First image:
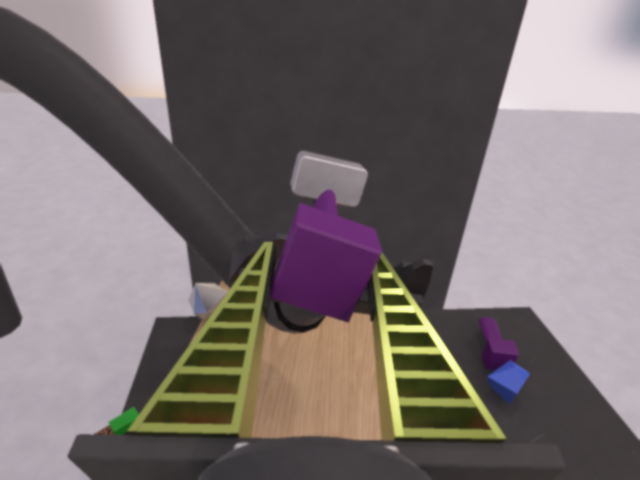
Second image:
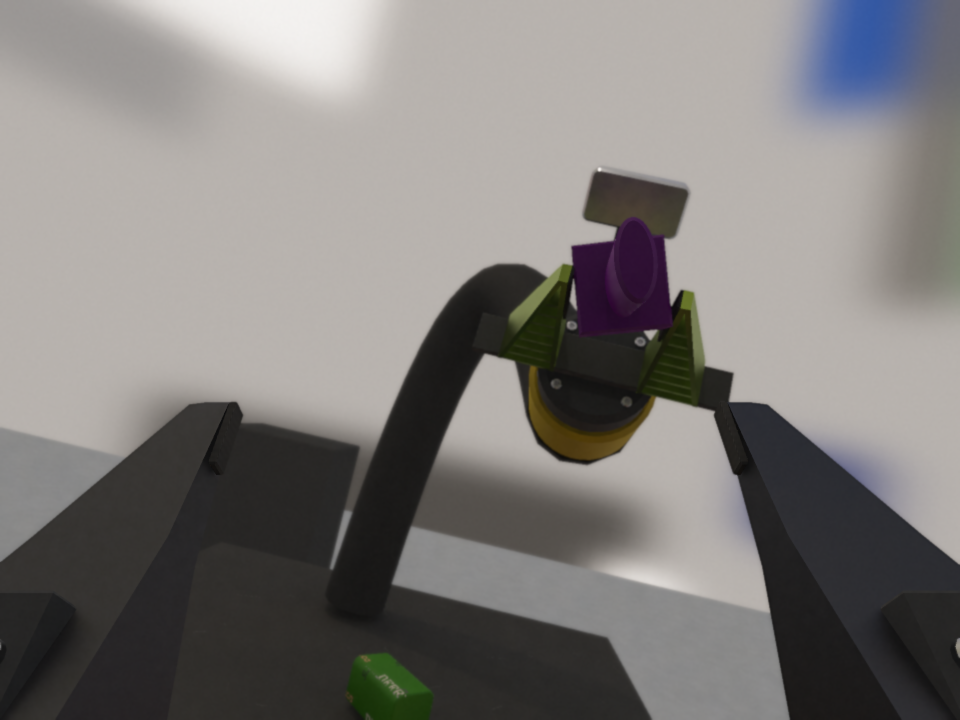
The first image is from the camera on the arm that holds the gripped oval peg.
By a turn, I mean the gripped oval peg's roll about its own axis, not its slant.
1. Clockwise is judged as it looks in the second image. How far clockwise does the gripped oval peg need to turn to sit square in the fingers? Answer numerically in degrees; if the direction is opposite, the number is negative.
19.2
